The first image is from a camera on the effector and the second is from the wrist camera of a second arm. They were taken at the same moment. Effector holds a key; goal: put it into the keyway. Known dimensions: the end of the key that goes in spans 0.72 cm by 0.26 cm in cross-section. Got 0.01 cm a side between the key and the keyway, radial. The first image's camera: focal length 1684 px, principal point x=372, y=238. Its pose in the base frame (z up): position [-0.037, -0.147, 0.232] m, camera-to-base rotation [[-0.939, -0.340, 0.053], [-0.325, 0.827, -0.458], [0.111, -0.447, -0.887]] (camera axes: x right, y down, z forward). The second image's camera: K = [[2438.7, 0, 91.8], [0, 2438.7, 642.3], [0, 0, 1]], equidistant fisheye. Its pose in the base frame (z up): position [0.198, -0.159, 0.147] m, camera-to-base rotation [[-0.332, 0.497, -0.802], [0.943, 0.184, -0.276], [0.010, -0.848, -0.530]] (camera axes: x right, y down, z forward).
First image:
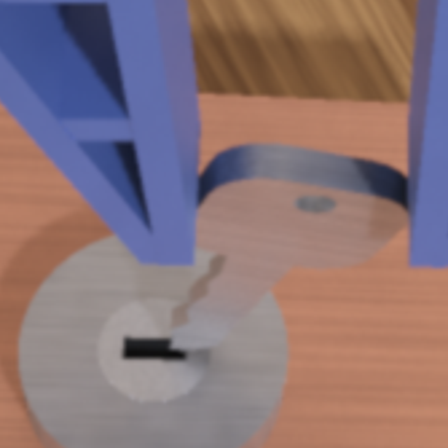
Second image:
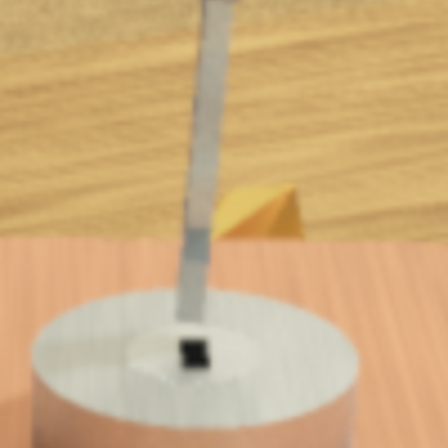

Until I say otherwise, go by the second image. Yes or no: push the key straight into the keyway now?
No. Tilt the key's tail end 3° left and 15° closer to the camera, pivoting on its tip. Shift the key 0.7 mm right and 2.9 mm closer to the camera. Then push it straight in.
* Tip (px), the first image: x=180, y=338
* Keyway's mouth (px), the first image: x=154, y=349
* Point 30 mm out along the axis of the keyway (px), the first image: x=153, y=234
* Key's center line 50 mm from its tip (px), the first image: x=327, y=173
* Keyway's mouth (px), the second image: x=194, y=354
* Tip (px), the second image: x=189, y=321
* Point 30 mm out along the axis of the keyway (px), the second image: x=203, y=58
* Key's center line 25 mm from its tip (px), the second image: x=212, y=64
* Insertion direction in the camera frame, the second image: [-0.01, 0.85, 0.53]
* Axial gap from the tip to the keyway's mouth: 2.2 mm
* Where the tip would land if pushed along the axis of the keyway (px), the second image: x=188, y=341
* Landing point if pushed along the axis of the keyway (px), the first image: x=179, y=346
